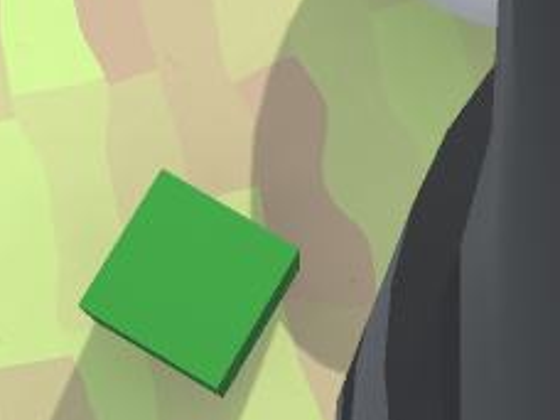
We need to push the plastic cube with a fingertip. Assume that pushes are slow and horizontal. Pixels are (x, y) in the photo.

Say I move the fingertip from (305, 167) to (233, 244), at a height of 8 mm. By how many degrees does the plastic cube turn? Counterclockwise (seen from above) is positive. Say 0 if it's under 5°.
0
